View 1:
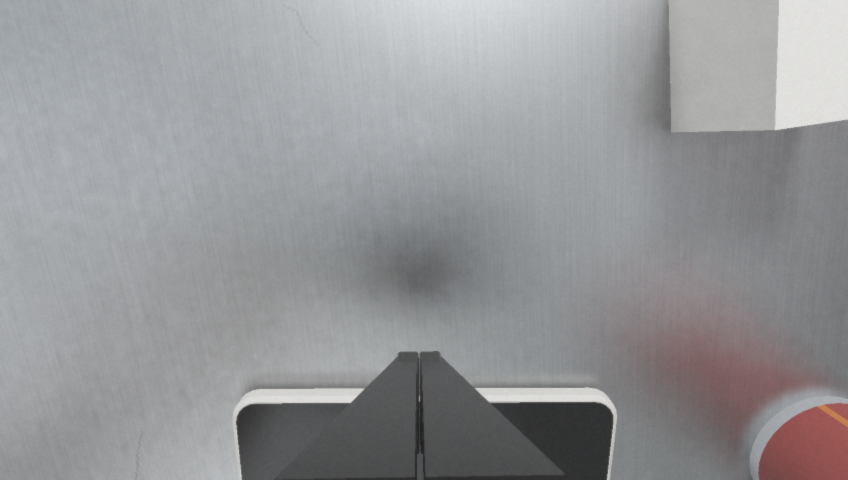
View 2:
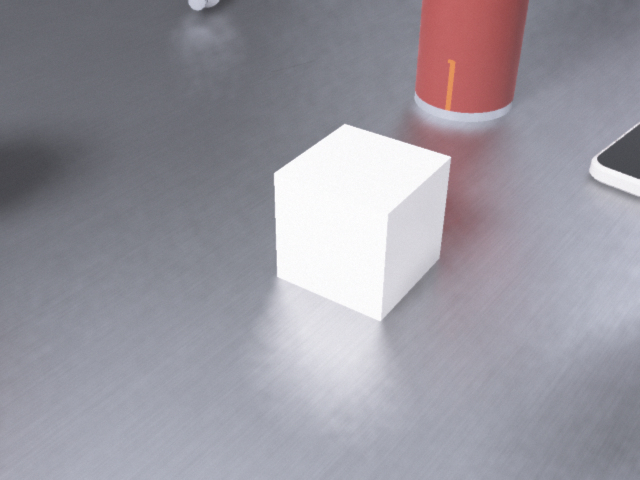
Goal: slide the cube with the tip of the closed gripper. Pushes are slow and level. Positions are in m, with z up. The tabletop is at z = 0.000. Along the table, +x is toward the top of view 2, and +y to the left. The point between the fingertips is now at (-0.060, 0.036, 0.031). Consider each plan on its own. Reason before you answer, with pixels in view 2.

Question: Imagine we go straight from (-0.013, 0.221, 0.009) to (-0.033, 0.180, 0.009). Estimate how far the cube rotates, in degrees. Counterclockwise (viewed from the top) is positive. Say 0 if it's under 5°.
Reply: Center of mass: (361, 218)
Path: (265, 183) to (360, 209)
Looking along the push, its line passes 0.025 m left of the center of mass.
Pushing on the left turns it clockwise.
Answer: -26

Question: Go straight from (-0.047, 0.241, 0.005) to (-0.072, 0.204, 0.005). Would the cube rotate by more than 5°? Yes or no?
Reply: Center of mass: (361, 218)
Path: (210, 236) to (300, 274)
Looking along the push, its line passes 0.022 m right of the center of mass.
Pushing on the right turns it counterclockwise.
Answer: Yes

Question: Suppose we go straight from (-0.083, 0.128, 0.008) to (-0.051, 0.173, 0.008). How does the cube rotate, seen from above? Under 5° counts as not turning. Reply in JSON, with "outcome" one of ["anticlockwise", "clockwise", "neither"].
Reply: Center of mass: (361, 218)
Path: (511, 289) to (381, 237)
Looking along the push, its line passes 0.013 m right of the center of mass.
Pushing on the right turns it counterclockwise.
Answer: {"outcome": "anticlockwise"}
